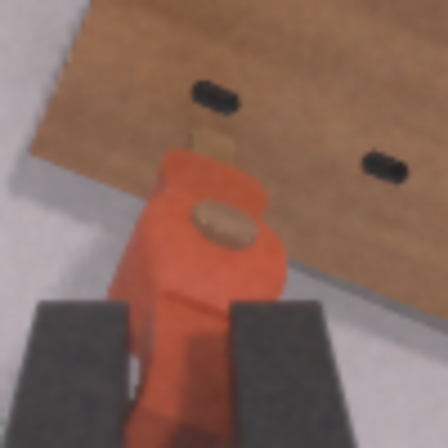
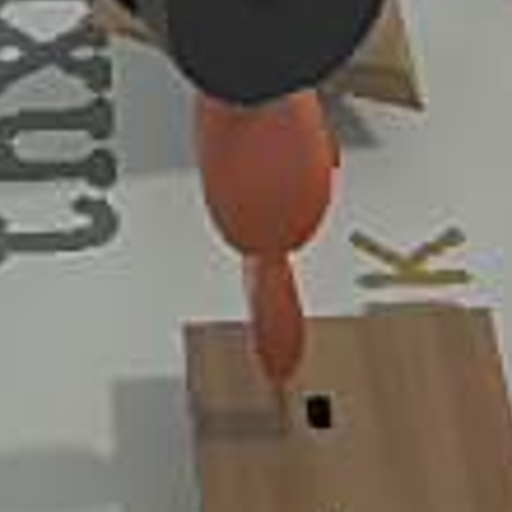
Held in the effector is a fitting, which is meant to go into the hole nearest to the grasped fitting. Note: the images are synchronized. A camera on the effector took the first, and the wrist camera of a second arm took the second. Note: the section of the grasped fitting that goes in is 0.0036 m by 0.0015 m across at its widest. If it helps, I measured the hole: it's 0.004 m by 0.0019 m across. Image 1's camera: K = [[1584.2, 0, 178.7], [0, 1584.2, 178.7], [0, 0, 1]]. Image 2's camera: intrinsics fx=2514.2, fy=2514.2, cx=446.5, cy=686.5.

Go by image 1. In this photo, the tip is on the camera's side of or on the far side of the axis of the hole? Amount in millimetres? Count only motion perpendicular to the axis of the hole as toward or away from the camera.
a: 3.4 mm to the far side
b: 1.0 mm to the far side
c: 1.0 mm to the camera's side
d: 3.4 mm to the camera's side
a

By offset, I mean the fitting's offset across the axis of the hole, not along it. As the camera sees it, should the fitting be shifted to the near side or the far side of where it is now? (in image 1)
the near side

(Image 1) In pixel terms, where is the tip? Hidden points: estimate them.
(213, 140)

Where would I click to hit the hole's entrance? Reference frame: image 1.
(215, 98)

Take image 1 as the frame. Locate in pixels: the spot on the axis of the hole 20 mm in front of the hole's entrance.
(226, 196)

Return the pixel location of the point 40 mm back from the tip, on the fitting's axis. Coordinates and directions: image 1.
(181, 404)

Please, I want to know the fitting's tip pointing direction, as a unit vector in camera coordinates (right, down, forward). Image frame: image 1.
[0.07, -0.39, 0.92]

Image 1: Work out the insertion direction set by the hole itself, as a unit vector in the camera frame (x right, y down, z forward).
[-0.02, -0.38, 0.93]

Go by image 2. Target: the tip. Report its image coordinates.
(281, 422)

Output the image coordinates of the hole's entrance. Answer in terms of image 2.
(319, 412)

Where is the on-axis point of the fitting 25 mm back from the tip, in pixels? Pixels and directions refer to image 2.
(262, 157)

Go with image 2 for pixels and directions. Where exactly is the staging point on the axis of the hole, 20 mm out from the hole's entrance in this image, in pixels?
(321, 214)

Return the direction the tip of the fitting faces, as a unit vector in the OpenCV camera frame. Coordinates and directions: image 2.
[0.01, 0.70, 0.71]

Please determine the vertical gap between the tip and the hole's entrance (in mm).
0.3 mm

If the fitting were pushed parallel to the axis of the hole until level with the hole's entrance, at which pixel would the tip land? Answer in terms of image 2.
(281, 425)

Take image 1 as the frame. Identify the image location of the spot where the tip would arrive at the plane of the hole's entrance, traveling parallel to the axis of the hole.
(213, 139)

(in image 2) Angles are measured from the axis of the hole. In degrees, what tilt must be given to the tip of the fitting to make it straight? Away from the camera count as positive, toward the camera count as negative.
+3.5°

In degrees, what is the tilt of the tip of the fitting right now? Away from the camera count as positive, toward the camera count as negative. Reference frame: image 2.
-3.5°
